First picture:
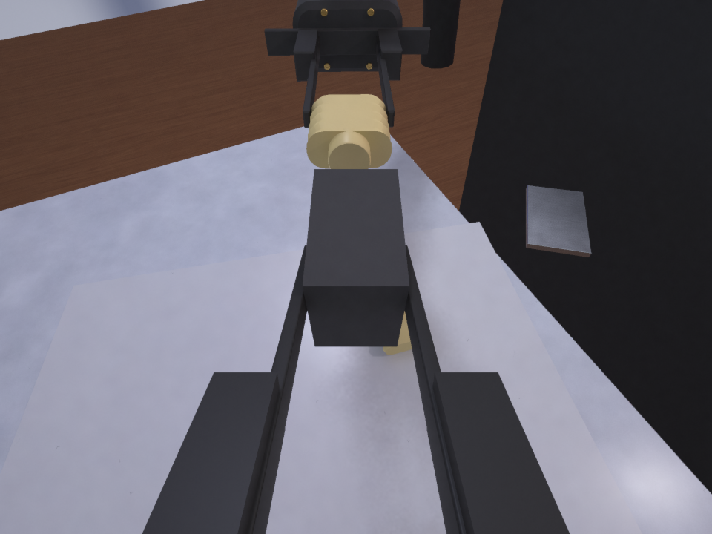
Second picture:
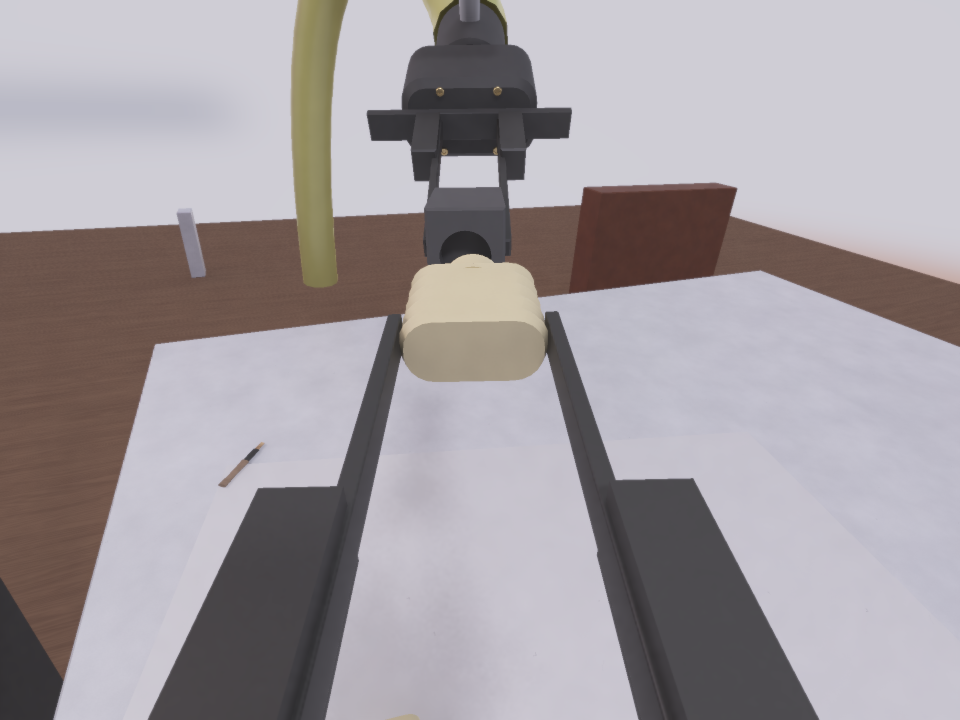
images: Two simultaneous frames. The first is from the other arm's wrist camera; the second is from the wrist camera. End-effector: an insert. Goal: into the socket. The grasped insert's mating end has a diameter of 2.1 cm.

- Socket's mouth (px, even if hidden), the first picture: (356, 204)
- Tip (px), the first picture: (349, 162)
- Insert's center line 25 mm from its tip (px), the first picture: (349, 135)
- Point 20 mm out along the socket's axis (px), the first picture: (356, 174)
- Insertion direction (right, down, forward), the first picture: [0.00, 0.80, -0.59]
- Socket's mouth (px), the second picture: (465, 256)
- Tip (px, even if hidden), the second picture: (472, 280)
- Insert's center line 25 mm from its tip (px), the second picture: (473, 310)
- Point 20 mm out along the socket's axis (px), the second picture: (464, 270)
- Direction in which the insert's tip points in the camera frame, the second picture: [-0.02, -0.52, 0.85]
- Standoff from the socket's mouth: 30 mm
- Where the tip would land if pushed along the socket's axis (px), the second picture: (473, 258)
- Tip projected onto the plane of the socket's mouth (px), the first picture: (348, 205)

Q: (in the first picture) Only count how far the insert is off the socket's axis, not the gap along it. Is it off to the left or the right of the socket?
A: left

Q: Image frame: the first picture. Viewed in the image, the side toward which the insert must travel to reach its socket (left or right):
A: Right

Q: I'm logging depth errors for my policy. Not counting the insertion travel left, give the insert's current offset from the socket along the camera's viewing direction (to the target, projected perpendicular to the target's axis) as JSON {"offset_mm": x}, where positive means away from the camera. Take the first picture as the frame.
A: {"offset_mm": 1}

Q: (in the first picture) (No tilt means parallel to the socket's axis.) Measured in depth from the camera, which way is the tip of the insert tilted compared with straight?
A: Toward the camera

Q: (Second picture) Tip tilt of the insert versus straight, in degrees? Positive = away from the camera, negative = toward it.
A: -5°
